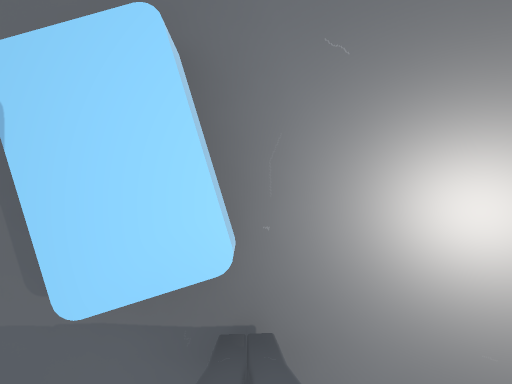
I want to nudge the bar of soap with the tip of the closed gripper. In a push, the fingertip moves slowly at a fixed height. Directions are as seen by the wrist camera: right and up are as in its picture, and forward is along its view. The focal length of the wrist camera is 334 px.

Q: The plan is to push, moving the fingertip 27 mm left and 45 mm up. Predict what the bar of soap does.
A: It slides along with almost no turn.

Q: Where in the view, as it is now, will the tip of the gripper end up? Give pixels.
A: (169, 235)

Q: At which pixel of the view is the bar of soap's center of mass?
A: (122, 163)
